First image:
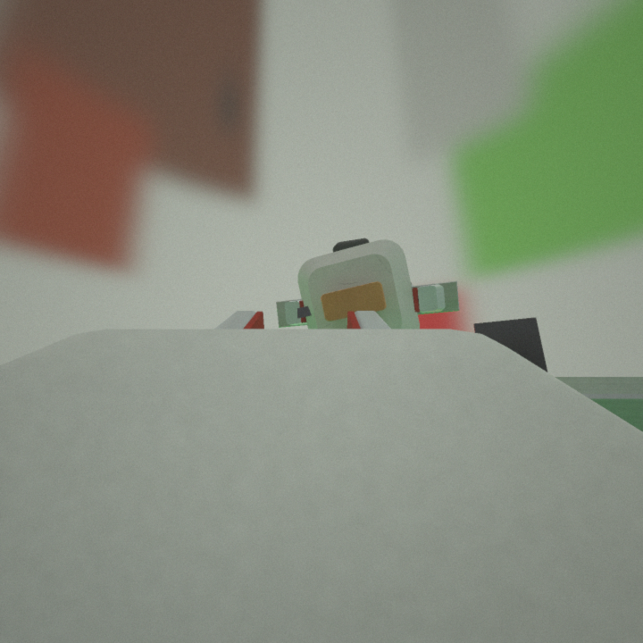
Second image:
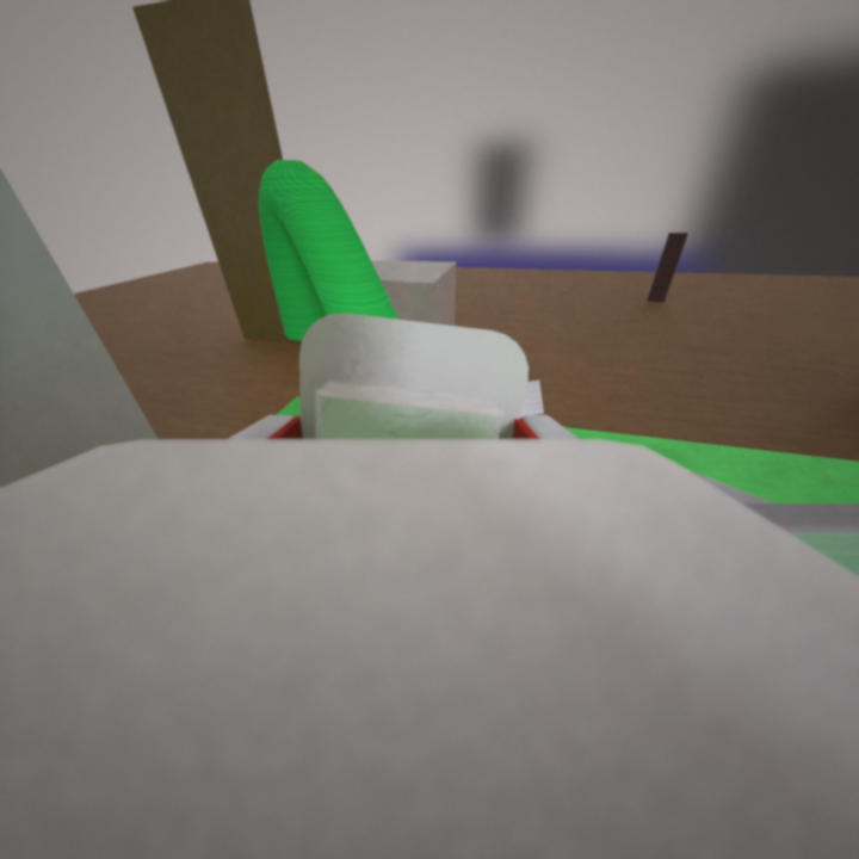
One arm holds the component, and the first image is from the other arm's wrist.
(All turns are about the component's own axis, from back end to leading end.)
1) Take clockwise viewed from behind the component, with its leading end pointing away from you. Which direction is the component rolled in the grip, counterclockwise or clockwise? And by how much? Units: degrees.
6 degrees clockwise
